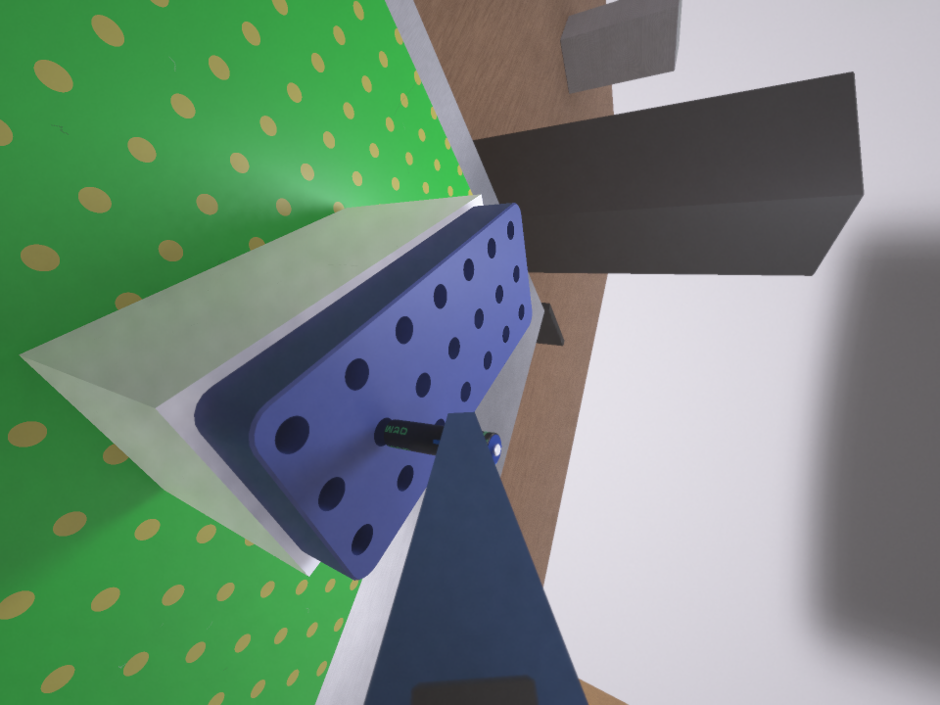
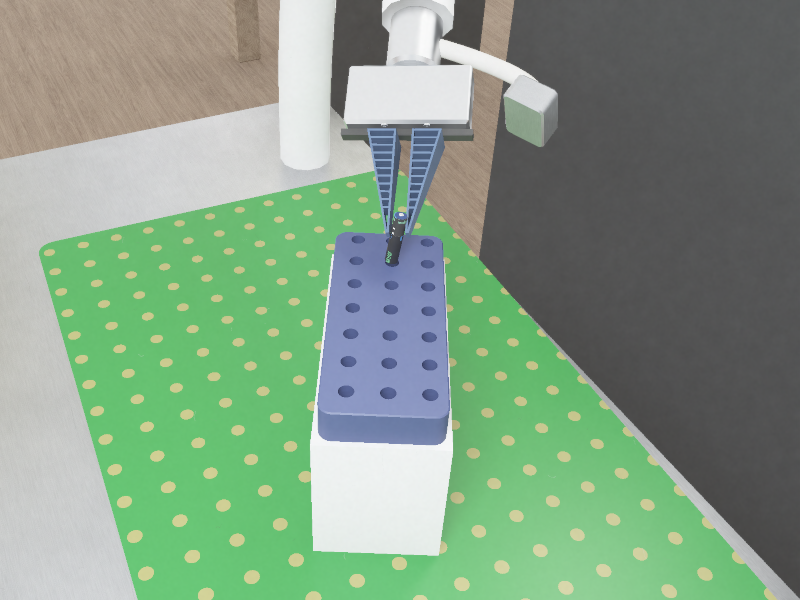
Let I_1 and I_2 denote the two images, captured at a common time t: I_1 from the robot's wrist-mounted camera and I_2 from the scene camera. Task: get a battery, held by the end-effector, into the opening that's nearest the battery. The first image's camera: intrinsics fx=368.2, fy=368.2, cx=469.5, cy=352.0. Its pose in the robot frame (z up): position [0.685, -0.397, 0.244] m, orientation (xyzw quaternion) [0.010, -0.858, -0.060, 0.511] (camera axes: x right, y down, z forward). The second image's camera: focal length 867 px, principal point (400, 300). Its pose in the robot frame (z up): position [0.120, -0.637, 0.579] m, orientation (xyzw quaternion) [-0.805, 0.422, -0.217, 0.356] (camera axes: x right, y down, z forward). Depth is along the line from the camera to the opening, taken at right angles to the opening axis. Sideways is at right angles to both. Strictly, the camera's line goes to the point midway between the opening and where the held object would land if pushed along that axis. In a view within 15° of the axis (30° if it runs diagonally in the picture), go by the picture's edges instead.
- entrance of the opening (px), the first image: (384, 431)
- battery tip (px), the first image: (393, 433)
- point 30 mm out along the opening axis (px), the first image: (450, 450)
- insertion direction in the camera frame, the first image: [-0.87, -0.11, 0.47]
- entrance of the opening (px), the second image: (392, 262)
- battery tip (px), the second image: (391, 260)
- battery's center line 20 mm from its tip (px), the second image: (395, 240)
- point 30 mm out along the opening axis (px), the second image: (393, 231)
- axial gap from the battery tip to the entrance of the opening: 3.1 mm
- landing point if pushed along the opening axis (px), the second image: (391, 263)
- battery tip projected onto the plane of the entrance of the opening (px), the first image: (386, 431)
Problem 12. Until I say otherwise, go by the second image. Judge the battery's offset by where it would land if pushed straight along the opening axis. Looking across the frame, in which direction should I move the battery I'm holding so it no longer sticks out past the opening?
To the right.
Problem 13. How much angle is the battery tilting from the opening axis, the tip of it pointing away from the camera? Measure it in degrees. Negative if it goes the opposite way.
0
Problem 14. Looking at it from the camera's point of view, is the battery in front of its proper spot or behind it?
front
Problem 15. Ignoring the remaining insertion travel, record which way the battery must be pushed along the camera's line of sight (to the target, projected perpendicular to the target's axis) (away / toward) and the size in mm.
Away, 1.2 mm
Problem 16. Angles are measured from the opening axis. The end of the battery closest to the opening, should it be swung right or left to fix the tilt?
It should be swung right.
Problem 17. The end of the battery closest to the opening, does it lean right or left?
It leans left.
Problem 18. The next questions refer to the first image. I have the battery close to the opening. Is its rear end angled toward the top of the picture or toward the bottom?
Top
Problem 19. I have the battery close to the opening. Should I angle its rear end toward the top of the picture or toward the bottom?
Bottom
